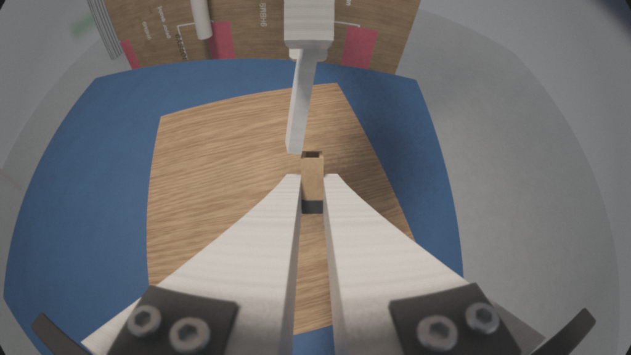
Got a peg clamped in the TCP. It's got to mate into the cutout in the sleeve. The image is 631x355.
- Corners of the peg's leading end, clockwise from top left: [285, 141], [297, 142], [301, 154], [287, 153]

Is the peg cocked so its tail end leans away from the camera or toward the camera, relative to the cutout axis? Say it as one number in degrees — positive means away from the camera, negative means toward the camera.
-11.5
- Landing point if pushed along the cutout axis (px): [293, 156]
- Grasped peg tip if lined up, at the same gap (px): [311, 146]

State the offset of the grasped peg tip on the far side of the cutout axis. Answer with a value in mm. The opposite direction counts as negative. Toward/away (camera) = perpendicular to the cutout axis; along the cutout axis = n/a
-3.1

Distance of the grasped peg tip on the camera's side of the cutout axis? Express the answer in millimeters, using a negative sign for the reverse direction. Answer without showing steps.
3.1
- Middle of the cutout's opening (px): [312, 154]
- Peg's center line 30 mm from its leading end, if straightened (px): [292, 73]

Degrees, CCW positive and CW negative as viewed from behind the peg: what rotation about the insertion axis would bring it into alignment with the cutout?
-12.0°

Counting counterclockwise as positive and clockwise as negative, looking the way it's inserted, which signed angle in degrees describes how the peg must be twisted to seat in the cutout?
-12.0°

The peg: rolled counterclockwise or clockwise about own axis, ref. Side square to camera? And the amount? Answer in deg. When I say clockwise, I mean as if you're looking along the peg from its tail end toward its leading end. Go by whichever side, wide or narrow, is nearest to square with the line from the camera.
Counterclockwise, 9.4°
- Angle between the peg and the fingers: 14.4°

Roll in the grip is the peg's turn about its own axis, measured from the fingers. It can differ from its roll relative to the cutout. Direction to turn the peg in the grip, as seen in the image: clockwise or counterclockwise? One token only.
clockwise

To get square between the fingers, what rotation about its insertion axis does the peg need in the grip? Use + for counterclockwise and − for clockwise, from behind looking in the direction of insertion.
-11.6°
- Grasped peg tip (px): [292, 147]
